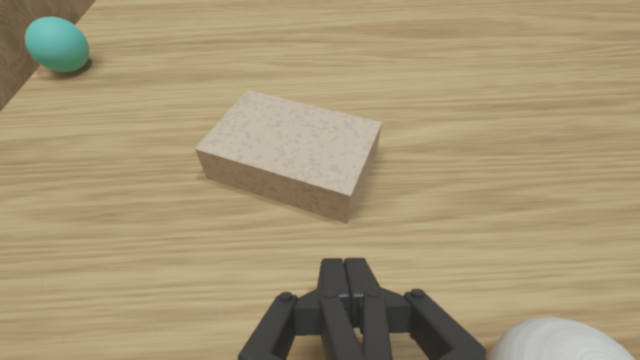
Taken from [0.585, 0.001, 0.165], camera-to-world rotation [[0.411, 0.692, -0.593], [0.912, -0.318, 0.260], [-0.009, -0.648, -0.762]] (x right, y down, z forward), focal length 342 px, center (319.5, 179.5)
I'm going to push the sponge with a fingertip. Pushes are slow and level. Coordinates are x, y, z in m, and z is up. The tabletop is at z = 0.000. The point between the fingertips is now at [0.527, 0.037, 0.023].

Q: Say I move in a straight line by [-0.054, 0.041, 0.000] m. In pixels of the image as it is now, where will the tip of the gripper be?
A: [364, 162]

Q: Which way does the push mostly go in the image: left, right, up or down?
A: up

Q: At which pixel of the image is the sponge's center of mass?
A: [292, 150]

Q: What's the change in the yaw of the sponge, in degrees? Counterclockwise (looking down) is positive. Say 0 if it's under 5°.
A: 20

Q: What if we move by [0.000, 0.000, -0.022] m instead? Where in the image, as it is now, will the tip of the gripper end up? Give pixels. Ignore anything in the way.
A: [341, 291]

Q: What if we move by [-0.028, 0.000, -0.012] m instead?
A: [318, 236]

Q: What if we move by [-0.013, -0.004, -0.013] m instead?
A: [323, 262]
